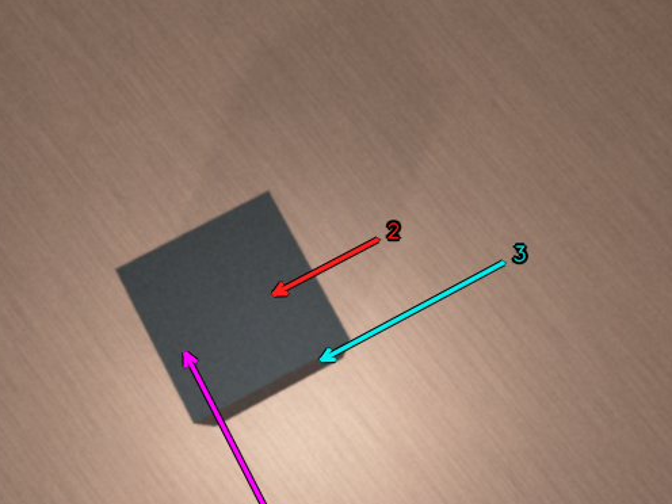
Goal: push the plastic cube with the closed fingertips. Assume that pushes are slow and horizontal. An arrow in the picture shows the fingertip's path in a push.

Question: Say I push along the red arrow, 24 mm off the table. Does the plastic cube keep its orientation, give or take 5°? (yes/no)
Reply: yes
